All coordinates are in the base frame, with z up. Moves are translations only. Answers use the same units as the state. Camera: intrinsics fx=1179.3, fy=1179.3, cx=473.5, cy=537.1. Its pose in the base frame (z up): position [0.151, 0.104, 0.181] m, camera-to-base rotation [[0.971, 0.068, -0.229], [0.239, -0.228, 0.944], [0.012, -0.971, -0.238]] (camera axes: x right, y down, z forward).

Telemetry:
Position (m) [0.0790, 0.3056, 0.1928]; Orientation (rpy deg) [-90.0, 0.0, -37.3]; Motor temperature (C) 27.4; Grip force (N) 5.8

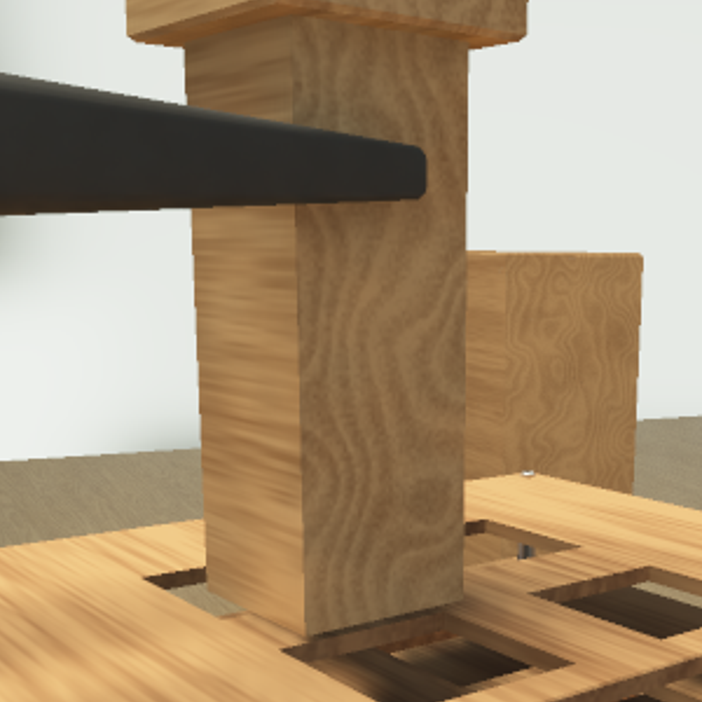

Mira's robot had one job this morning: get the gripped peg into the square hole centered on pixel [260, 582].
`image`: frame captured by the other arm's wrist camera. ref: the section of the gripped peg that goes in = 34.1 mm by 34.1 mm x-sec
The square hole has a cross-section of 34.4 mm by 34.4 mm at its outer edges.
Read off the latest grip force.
5.8 N

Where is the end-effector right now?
[0.0790, 0.3056, 0.1928]
